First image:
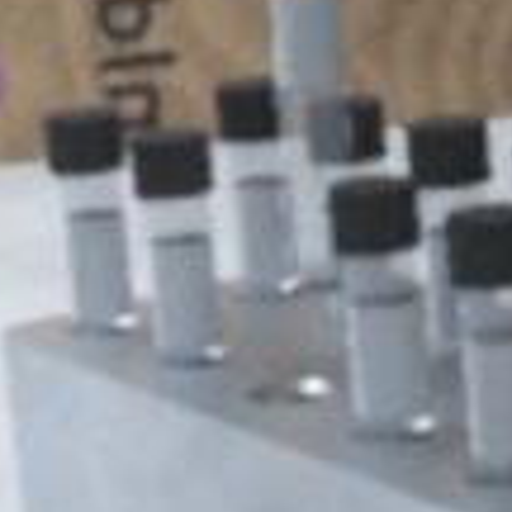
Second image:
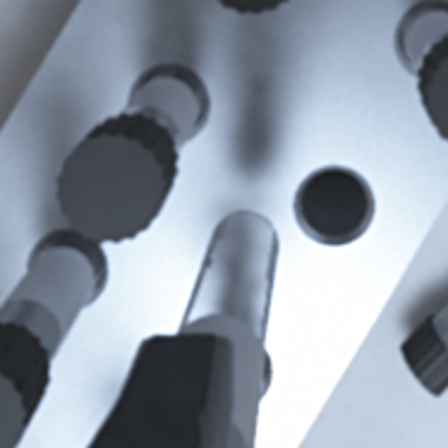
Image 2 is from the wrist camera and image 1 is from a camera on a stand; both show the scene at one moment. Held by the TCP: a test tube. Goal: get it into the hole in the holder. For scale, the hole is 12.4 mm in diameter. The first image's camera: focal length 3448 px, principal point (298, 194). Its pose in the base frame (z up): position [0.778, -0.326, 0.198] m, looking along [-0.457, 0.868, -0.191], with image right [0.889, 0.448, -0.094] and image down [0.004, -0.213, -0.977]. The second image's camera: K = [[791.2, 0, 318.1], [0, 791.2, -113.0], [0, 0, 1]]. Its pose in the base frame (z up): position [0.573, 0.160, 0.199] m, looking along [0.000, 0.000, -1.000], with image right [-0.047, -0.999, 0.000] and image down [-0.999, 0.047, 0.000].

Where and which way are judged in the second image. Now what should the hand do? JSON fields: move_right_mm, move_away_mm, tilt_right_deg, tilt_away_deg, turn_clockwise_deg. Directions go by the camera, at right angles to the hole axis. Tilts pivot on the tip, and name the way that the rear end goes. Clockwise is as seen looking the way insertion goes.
{"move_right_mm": 14.5, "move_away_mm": -1.5, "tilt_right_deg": 1, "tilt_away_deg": 3, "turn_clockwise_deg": 0}

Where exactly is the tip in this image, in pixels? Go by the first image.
(320, 286)

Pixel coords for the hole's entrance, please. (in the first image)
(287, 392)

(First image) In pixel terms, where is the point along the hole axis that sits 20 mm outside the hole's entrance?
(276, 274)

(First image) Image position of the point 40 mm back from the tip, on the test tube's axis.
(310, 51)

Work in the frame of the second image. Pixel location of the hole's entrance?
(334, 206)

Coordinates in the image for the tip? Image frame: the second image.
(245, 244)

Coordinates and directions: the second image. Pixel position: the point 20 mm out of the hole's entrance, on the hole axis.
(336, 258)

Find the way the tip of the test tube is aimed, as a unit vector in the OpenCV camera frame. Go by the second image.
[0.01, 0.05, 1.00]

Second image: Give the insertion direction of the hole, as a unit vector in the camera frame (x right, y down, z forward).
[0.00, 0.00, 1.00]

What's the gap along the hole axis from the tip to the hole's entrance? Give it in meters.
0.0145 m

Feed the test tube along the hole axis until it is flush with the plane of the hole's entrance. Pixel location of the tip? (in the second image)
(252, 208)

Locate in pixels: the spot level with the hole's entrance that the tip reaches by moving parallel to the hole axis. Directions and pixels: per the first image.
(328, 370)

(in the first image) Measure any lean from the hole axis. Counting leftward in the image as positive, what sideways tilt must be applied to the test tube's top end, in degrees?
3°

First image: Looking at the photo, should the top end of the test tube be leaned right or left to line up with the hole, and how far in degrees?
Left, 3°
